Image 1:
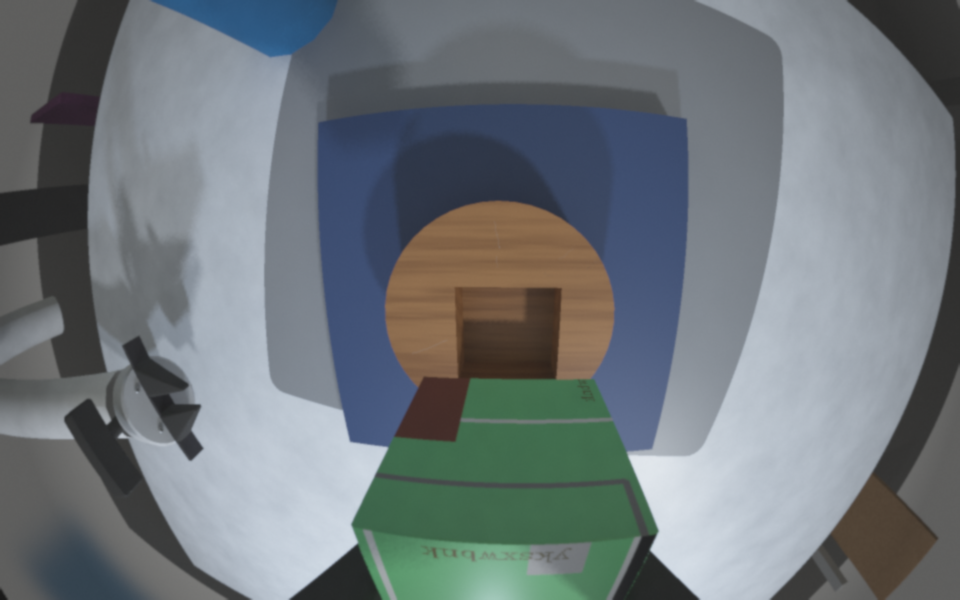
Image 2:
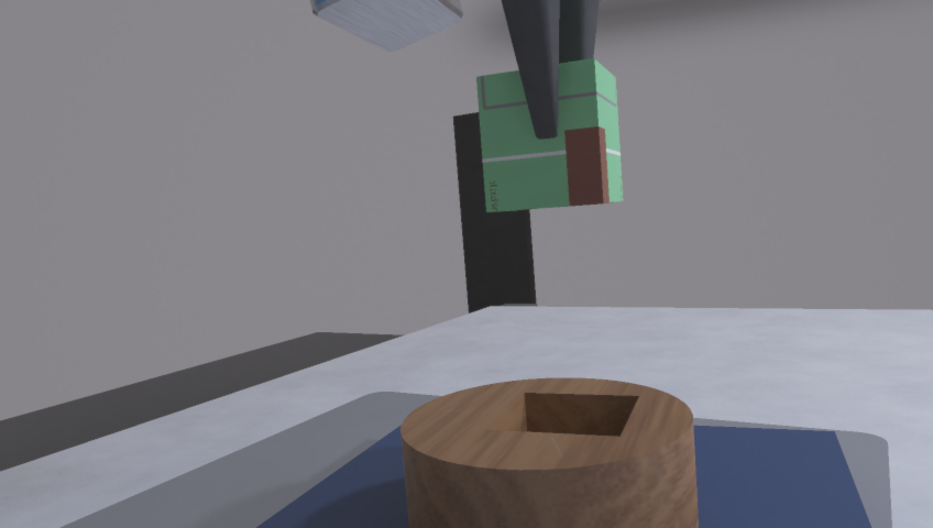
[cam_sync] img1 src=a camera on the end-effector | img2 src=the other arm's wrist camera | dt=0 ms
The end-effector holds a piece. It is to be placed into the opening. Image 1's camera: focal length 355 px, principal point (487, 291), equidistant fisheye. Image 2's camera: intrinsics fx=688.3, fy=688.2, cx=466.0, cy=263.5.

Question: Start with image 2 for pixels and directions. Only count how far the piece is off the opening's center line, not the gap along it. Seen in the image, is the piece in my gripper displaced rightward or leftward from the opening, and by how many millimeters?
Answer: Rightward, 2.0 mm

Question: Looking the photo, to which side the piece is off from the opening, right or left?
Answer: Right

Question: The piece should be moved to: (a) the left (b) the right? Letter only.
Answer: a
